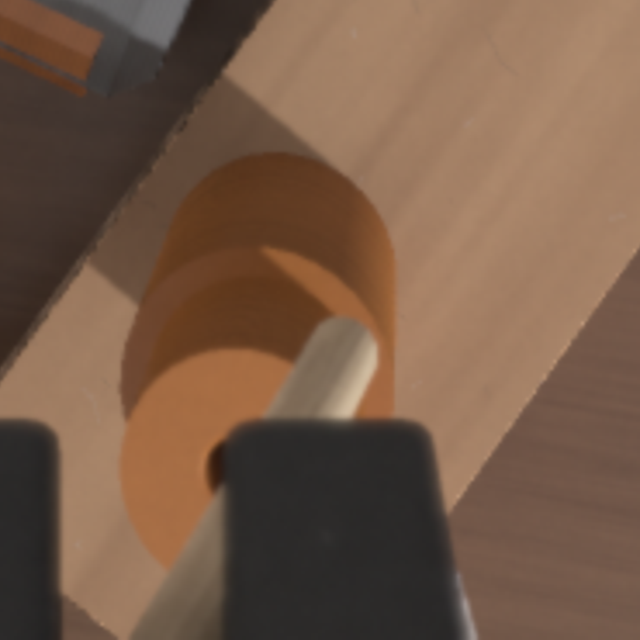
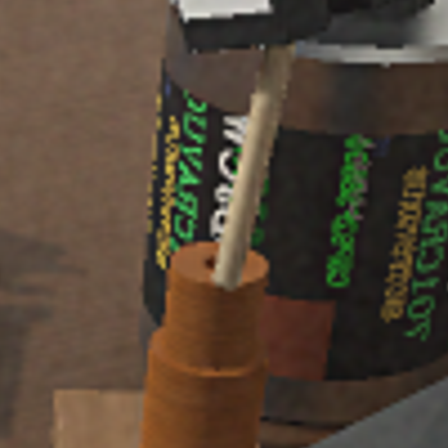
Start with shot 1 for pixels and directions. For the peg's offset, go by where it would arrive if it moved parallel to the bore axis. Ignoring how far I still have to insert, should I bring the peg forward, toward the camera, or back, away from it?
I should bring it back.

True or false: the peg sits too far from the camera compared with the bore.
False

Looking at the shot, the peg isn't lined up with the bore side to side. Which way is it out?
Right

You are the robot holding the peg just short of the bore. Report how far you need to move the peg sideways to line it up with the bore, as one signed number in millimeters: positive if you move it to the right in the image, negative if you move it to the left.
-5.5 mm

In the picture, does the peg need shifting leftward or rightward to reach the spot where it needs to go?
It needs shifting leftward.

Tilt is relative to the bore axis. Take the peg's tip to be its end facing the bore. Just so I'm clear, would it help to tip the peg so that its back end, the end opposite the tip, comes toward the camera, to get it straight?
Yes

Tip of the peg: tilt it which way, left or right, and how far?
8.7° to the left
